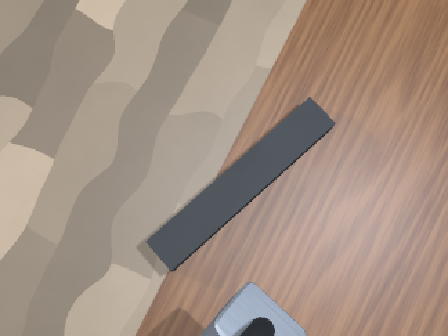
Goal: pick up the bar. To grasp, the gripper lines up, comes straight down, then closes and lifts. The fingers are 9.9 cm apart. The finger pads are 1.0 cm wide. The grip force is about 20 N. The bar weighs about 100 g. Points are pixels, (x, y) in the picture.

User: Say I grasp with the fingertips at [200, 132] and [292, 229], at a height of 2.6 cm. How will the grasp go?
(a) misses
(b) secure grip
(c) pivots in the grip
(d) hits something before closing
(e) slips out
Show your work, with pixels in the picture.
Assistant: Way in: clear.
Between the pads: nothing. They close 0.2 cm short of it.
Answer: a
